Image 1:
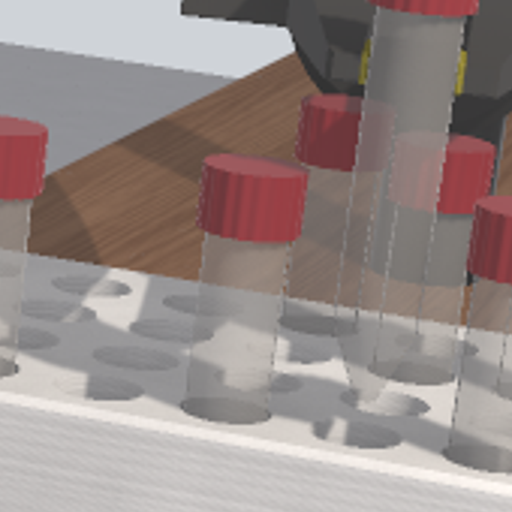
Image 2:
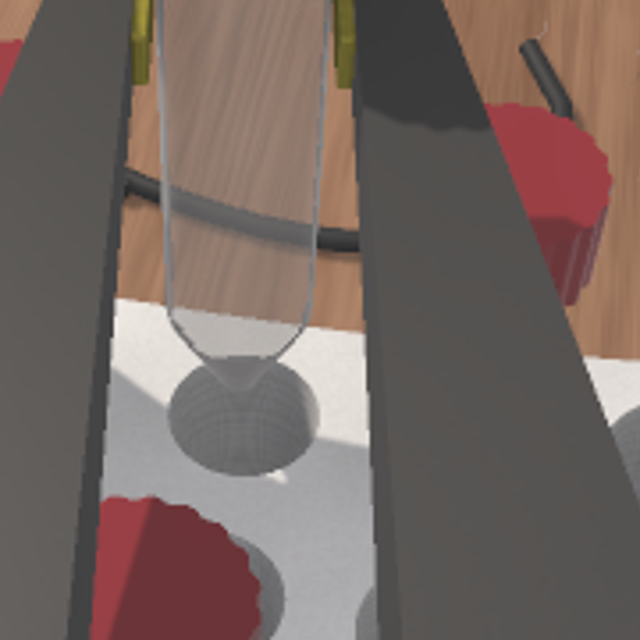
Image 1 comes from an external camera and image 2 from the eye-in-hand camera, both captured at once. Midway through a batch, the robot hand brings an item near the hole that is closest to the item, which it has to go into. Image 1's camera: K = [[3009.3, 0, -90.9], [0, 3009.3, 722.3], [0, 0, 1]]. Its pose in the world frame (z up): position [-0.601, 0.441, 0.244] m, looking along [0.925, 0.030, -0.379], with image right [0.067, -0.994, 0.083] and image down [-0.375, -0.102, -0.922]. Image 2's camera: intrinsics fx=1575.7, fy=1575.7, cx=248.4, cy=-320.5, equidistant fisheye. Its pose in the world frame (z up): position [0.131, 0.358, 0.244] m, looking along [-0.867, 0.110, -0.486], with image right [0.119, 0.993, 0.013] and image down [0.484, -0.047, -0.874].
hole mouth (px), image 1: [355, 434]
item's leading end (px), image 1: [364, 399]
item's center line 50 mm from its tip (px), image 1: [399, 162]
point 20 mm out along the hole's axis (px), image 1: [369, 342]
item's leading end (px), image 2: [238, 378]
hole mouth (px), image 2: [243, 414]
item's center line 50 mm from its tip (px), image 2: [242, 105]
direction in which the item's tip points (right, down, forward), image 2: [-0.01, 0.87, 0.49]
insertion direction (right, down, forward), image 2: [-0.01, 0.87, 0.49]
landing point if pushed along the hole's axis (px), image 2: [237, 411]
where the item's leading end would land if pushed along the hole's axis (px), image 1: [359, 435]
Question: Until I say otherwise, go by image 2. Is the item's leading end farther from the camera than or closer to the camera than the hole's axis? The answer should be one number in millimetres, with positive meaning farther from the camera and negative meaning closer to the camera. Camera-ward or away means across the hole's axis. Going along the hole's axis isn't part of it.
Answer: 0.5
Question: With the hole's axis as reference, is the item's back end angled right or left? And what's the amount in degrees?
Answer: 0°
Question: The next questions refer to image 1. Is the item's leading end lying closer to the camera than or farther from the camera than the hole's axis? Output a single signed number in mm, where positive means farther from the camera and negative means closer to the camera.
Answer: -0.5
